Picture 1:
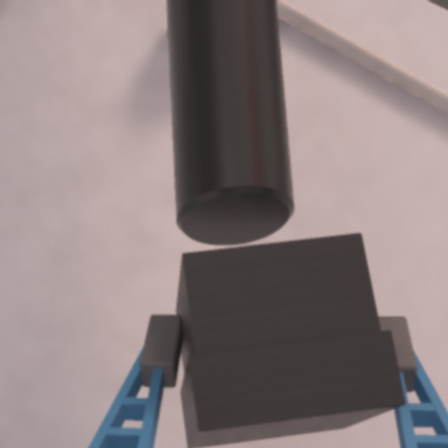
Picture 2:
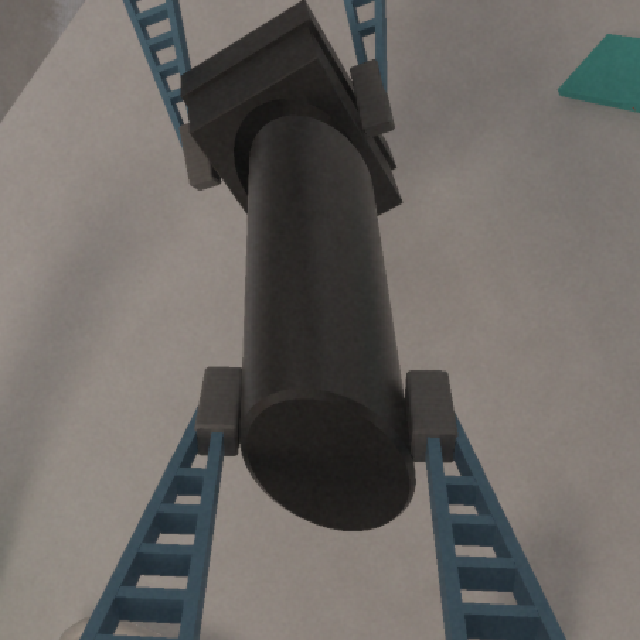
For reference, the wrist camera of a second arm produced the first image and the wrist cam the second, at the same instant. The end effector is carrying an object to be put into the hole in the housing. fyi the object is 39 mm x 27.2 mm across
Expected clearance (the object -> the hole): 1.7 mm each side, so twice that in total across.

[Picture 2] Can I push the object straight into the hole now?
Not yet. Swing the object's back end 4.7° to the right, pivoting on its leading end. Move the object 0.27 cm to the left and 0.36 cm further from the camera. Then guide it straight in.

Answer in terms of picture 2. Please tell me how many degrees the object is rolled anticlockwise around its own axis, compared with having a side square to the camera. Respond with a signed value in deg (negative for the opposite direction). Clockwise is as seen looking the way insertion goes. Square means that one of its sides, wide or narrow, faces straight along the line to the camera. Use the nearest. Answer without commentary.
27.2

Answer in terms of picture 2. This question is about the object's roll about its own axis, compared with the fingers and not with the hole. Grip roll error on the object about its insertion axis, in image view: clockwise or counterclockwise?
counterclockwise

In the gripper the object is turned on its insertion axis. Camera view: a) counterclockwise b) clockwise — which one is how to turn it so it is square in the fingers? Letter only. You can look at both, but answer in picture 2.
b
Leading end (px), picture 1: (234, 221)
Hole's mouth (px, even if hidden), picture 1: (257, 274)
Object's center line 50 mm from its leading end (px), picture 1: (222, 30)
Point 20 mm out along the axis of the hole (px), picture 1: (244, 194)
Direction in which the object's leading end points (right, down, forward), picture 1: [0.05, 0.96, -0.26]
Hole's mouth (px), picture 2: (298, 169)
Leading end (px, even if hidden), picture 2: (311, 178)
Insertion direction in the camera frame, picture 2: [-0.01, -0.61, 0.79]
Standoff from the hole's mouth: 1.26 cm
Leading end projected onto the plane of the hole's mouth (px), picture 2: (306, 155)
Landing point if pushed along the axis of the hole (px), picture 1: (243, 273)
